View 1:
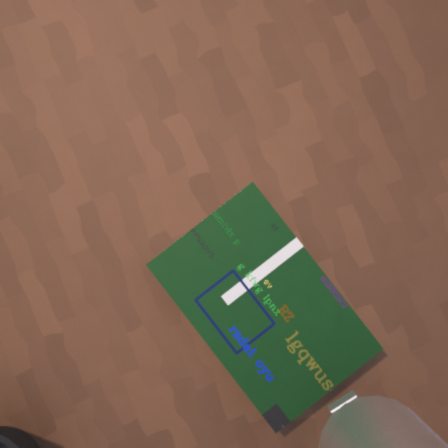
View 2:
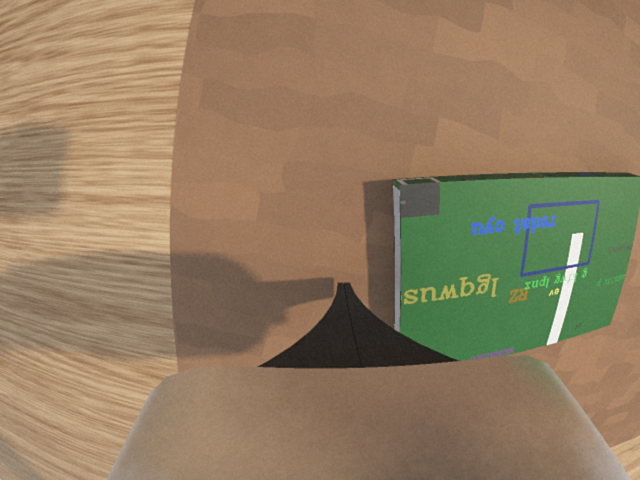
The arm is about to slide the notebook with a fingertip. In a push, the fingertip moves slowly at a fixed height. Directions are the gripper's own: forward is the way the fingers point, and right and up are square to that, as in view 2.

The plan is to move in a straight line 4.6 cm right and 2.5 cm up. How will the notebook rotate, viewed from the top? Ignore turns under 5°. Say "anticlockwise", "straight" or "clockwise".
clockwise
